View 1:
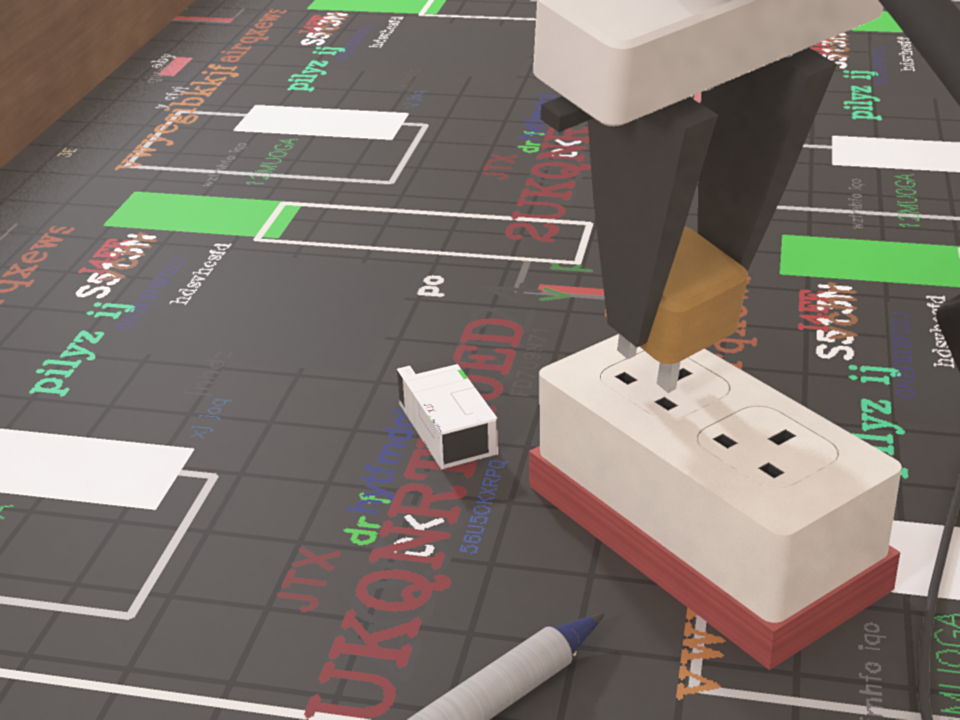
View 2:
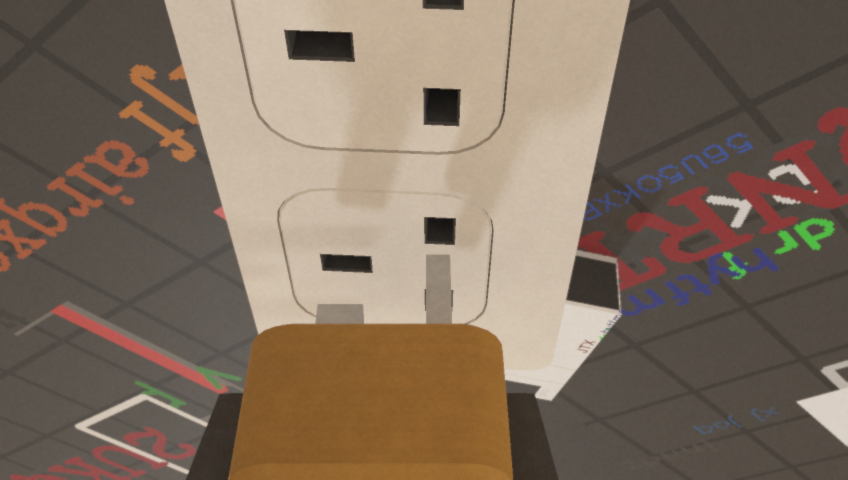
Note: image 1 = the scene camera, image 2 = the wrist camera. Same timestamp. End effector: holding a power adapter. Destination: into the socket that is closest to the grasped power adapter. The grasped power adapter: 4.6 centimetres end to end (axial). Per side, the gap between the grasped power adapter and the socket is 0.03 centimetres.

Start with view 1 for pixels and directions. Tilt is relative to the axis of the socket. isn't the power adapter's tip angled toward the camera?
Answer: no
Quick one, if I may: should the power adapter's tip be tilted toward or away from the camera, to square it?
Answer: Toward
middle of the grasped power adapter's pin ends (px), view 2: (383, 309)
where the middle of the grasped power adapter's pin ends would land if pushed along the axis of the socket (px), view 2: (387, 266)
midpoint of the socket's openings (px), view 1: (664, 381)
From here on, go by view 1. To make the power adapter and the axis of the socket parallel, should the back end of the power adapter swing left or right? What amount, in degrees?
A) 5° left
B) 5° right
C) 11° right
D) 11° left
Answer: A
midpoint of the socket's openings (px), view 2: (387, 265)
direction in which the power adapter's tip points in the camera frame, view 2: [0.00, -0.69, 0.73]
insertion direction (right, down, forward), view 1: [0.03, 0.85, 0.53]
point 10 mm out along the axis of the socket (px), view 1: (665, 359)
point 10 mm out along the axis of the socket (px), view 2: (382, 311)
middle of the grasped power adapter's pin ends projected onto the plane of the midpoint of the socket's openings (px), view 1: (664, 381)
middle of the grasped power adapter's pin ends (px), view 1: (665, 360)
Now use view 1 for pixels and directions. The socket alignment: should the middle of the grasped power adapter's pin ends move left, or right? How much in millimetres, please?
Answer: 0 mm
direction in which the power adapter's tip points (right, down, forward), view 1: [-0.03, 0.74, 0.67]
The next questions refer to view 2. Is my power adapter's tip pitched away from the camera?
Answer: Yes.
